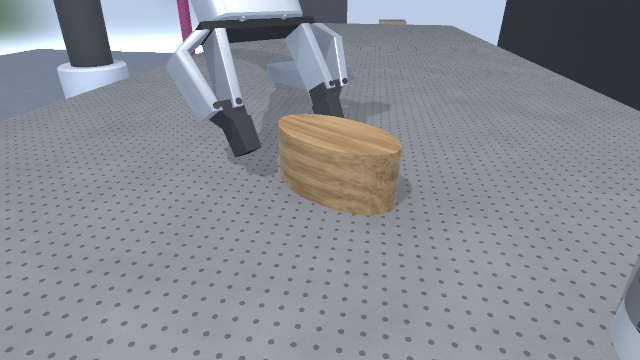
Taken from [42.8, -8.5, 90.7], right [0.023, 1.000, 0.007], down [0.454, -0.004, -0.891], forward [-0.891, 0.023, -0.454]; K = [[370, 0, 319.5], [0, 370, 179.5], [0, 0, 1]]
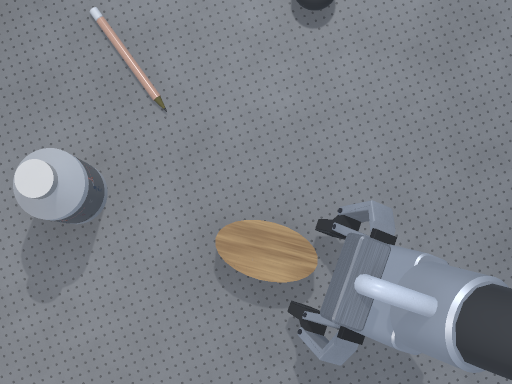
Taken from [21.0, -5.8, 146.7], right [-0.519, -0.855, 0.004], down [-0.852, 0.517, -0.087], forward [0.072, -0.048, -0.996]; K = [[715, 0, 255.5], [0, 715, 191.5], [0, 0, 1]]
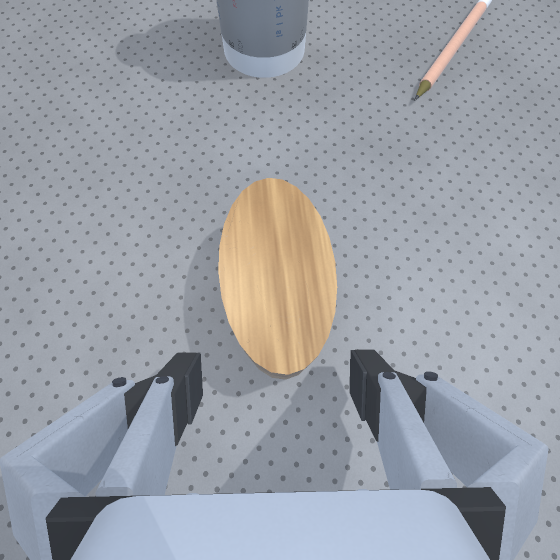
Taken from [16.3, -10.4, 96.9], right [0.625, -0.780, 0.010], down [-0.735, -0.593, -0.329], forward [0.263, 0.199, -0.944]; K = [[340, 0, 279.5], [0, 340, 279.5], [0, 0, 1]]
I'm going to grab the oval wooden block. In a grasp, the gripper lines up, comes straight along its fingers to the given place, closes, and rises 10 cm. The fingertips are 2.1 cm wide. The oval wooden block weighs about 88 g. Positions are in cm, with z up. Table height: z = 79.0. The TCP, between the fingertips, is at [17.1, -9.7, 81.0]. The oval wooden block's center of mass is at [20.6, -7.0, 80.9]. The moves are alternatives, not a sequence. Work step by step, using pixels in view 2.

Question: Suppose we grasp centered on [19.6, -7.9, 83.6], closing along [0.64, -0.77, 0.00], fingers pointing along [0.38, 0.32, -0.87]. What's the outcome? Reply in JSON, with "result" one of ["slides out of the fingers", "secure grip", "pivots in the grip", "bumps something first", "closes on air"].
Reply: Open fingertips: [269, 291] and [294, 218]
Their height above the table: 4.6 cm
Way in: clear.
Between the pads: nothing. They close 0.3 cm short of it.
Answer: {"result": "closes on air"}

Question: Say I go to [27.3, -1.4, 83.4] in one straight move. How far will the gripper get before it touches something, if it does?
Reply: Path of the gripper's tip: [311, 268] to [173, 219]
Height above the table: 2.0 cm to 4.4 cm
Nothing is in the way.
Answer: All the way

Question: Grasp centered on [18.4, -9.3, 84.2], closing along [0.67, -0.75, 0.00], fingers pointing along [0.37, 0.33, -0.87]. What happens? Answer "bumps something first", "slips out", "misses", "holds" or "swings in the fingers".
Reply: Open fingertips: [292, 295] and [314, 221]
Their height above the table: 5.2 cm
Way in: clear.
Between the pads: nothing. They close 1.0 cm short of it.
Answer: misses

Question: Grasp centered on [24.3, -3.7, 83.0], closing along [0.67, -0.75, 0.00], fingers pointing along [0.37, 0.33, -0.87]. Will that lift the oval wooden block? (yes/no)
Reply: Open fingertips: [201, 271] and [224, 199]
Their height above the table: 4.0 cm
Way in: clear.
The fingers overlap it by 0.4 cm from their tips.
They meet a corner or a slope.
That's too steep for friction to hold.
Answer: no

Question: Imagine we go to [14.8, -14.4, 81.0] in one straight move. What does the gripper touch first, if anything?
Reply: Path of the gripper's tip: [311, 268] to [368, 263]
Height above the table: 2.0 cm to 2.0 cm
Nothing is in the way.
Answer: Nothing

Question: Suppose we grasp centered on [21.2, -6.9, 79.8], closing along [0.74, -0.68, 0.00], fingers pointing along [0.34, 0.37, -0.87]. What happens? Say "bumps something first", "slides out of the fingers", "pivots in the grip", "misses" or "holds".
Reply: Open fingertips: [254, 281] and [268, 210]
Their height above the table: 0.8 cm
Way in: clear.
The fingers overlap it by 4.1 cm from their tips.
Width at the pads: 5.1 cm
Once gripped, the pads press on it head-on.
Weight: about 88 g
Center of mass: [266, 251]
The pads can hold that.
Answer: holds

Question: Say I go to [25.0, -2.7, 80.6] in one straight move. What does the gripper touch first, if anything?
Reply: Path of the gripper's tip: [311, 268] to [202, 234]
Height above the table: 2.0 cm to 1.6 cm
Nothing is in the way.
Answer: Nothing

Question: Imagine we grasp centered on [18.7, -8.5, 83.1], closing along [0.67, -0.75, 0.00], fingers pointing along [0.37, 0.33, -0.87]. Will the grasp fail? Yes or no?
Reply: Open fingertips: [281, 297] and [303, 224]
Their height above the table: 4.1 cm
Way in: clear.
The fingers overlap it by 0.3 cm from their tips.
They meet a corner or a slope.
That's too steep for friction to hold.
Answer: Yes
